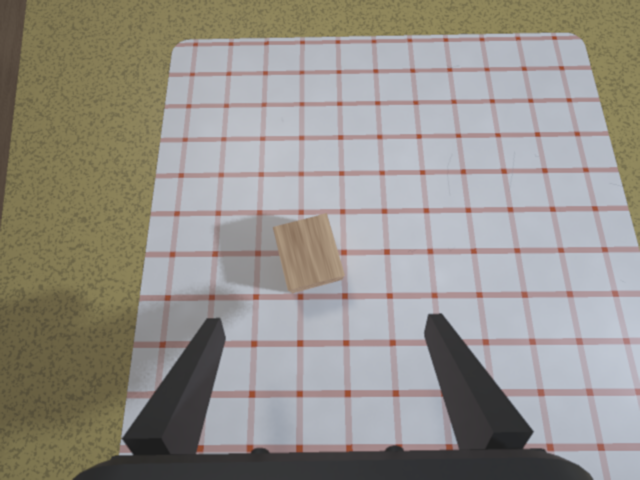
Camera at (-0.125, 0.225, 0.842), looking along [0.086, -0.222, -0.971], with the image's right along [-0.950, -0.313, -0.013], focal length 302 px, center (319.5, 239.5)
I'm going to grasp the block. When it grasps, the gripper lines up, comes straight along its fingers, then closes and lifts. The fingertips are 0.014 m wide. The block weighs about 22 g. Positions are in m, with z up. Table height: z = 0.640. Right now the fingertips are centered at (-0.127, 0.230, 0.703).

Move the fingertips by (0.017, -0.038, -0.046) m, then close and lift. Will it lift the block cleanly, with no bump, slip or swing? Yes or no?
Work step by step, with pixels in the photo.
Open fingertips: (245, 256) and (388, 253)
Their height above the table: 0.017 m
Way in: clear.
The fingers overlap it by 0.021 m from their tips.
Width at the pads: 0.037 m
Once gripped, the pads press on it head-on.
Weight: about 22 g
Center of mass: (309, 254)
The pads can hold that.
Answer: Yes

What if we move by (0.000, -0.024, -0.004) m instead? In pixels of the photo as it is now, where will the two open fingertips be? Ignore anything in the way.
(245, 277) and (434, 273)

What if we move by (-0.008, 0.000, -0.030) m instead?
(254, 329) and (420, 326)

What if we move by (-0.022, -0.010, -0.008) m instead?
(279, 320) and (470, 316)

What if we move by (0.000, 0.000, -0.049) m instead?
(249, 324) and (399, 321)

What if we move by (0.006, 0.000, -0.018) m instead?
(223, 322) and (401, 318)

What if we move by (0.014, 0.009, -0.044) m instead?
(219, 332) and (373, 329)
